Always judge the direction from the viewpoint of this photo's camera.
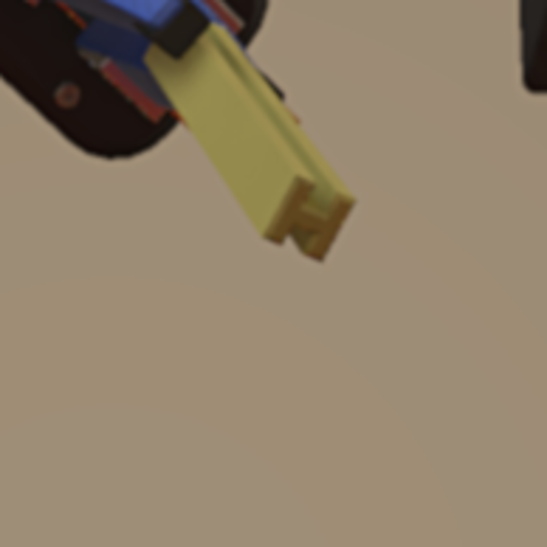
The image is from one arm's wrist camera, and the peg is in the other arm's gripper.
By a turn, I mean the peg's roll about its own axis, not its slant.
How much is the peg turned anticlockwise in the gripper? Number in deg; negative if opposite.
19
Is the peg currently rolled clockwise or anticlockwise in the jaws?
anticlockwise
